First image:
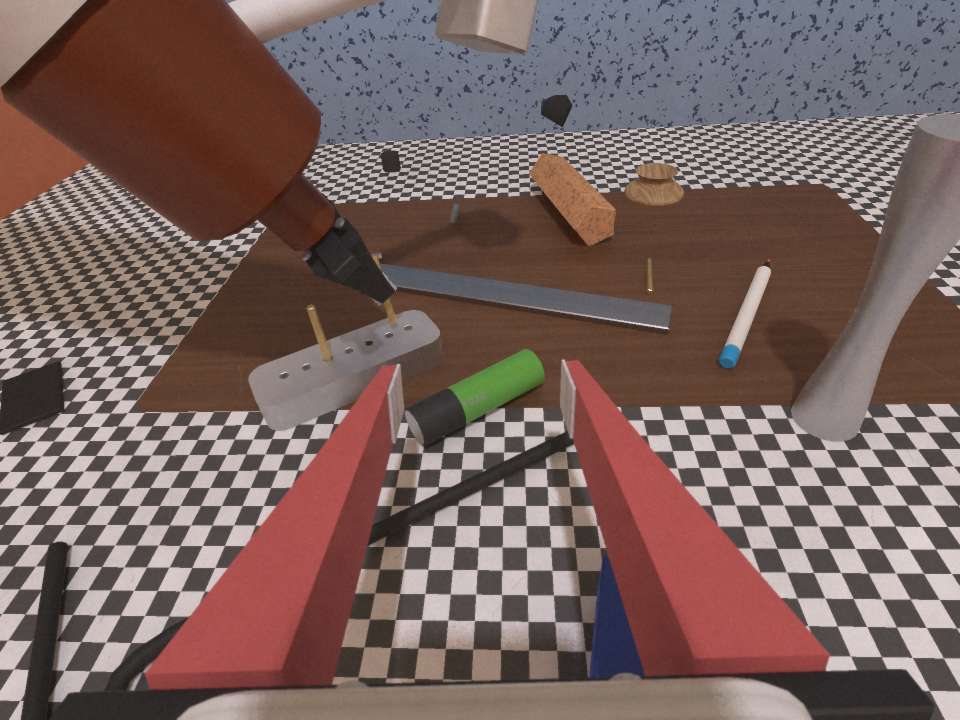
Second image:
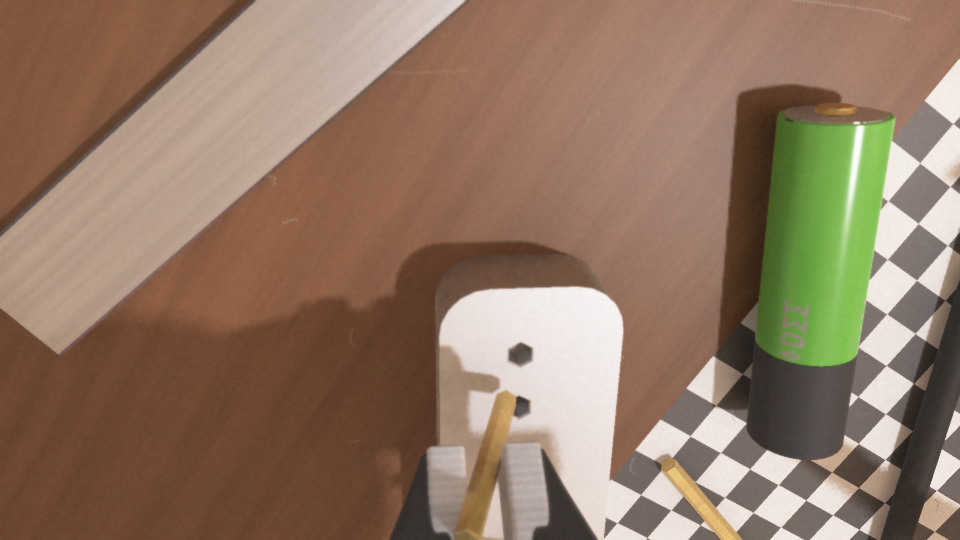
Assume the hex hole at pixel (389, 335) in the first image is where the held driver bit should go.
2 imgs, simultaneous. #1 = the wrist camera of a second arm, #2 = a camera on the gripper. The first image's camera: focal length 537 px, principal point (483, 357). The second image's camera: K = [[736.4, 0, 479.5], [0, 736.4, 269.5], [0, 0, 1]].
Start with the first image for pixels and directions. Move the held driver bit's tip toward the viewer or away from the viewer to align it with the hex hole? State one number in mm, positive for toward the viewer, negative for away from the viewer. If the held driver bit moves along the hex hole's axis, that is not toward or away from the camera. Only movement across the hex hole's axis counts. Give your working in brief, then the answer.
The first image: tip at (393, 322), hex hole at (389, 335)
The second image: tip at (506, 399), hex hole at (518, 407)
Let g be the gap along the axis, d the offset away from the first image's camera, and s the offset to the right in the first image
s ≈ 3.5 mm
In the first image it looks 5.6 mm out along the axis: 0.8 g + 0.6 d = 5.6
In the second image it looks -1.6 mm across the axis (right is positive): -0.86 d + 0.5 s = -1.6
Solving: g = 4.1 mm, d = 3.9 mm
Answer: 3.9
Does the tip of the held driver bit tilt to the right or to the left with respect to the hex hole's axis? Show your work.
Tip at (393, 322)
30 mm back along its center line: (376, 266)
If it were straight, that would be at (382, 272)
The difference has a component of 4.3 px to the left
At about 2.12 px/mm, that's 4.3 / 2.12 = 2.0 mm
Its tail end leans asin(2.0 / 30) = 4° that way, so its tip points to the right
Answer: Right
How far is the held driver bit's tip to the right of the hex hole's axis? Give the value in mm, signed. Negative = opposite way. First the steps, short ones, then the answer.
Tip at (393, 322), hex hole at (389, 335)
Gap along the axis ≈ 4.1 mm
Pushed straight in, it lands at (394, 329)
Its miss has a component of 7.0 px to the right
Scale that way ≈ 1.98 px/mm
Offset = 7.0 / 1.98 = 3.5 mm
Answer: 3.5
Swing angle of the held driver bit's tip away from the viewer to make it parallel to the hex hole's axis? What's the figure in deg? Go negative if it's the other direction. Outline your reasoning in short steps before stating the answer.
If it were straight, the held driver bit would be seen about 54° from end-on
It's seen about 70° from end-on
Its tail end leans 70 - 54 = 16° away from the viewer, so its tip points toward the viewer
Answer: 16
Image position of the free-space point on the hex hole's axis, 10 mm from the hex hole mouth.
(385, 319)
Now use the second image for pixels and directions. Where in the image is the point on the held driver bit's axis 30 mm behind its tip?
(474, 513)
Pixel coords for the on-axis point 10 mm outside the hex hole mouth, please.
(527, 440)
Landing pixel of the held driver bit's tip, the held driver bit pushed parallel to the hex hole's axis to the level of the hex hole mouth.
(503, 386)
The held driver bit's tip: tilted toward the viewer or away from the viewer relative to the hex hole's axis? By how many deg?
Away, 4°
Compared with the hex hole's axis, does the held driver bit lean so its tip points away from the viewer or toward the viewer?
Away
